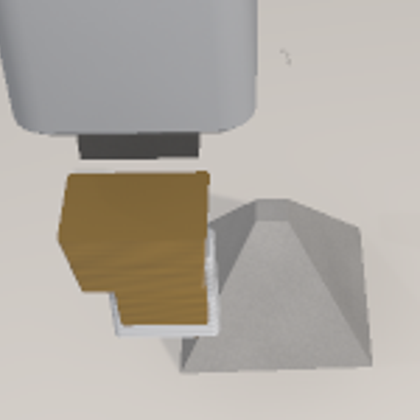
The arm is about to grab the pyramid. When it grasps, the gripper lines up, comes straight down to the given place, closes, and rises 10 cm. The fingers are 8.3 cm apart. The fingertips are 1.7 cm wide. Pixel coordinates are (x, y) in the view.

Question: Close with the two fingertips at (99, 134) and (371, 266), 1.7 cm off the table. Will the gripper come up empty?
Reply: Yes
